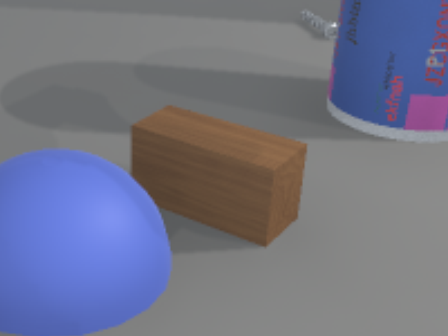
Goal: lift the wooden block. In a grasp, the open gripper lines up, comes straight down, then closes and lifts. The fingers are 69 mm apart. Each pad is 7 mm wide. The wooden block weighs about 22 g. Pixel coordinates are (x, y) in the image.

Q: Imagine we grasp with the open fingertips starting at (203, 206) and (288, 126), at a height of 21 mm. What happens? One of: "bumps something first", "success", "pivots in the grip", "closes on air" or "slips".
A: success
